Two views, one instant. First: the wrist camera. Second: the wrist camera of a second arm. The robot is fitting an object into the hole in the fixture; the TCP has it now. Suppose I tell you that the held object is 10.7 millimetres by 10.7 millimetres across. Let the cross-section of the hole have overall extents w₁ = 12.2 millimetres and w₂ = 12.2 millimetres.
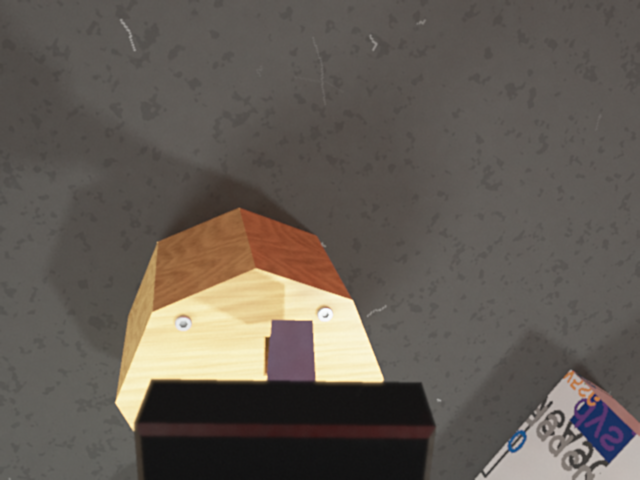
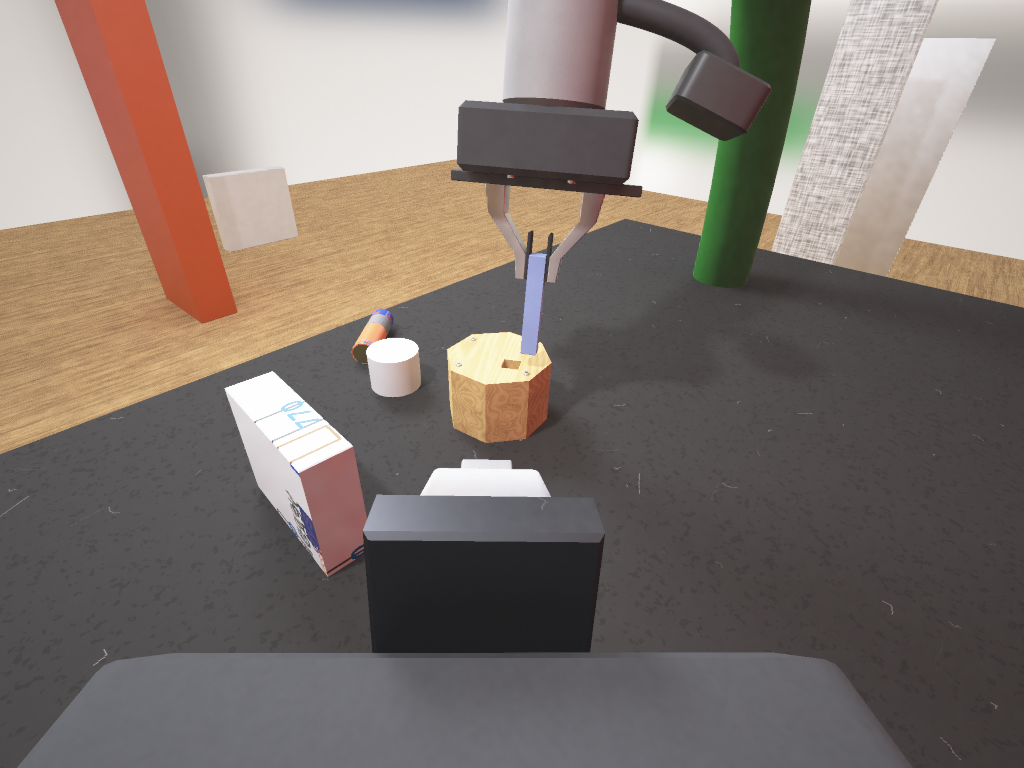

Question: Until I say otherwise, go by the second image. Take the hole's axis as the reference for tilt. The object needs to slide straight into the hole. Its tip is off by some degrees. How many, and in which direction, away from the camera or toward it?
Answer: 10 degrees, toward the camera.
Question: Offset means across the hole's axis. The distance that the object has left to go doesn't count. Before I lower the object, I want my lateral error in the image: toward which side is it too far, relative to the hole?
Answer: The right.
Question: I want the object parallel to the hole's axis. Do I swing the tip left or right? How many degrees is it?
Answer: Right, 3°
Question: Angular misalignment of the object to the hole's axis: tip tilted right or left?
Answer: Left
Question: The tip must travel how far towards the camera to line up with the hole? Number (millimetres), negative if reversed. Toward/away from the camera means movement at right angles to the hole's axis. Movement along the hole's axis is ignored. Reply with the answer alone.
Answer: -1.5
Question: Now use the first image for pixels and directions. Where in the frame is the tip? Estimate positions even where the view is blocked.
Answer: (291, 336)
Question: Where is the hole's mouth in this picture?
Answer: (286, 354)
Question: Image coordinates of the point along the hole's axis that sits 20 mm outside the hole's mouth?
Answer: (298, 396)
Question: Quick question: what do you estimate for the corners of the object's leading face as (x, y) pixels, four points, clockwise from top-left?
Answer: (273, 320), (310, 320), (309, 353), (273, 352)
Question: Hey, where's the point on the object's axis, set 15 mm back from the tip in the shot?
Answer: (291, 368)
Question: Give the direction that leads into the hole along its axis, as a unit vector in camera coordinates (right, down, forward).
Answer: [-0.21, -0.37, 0.91]
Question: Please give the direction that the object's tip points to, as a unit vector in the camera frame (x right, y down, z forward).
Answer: [-0.03, -0.35, 0.93]
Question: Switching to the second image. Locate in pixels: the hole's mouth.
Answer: (511, 363)
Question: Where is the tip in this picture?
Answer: (529, 352)
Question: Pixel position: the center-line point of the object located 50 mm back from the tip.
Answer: (536, 279)
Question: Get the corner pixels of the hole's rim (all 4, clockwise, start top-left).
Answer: (504, 358), (521, 360), (518, 369), (500, 367)
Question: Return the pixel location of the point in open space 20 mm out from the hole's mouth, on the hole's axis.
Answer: (512, 338)
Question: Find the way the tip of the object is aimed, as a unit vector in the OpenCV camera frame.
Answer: [-0.08, 0.91, 0.40]
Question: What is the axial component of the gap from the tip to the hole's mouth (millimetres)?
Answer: 10.7 mm
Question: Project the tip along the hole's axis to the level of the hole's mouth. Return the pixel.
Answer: (528, 365)
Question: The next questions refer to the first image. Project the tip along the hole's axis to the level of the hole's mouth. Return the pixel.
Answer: (285, 317)
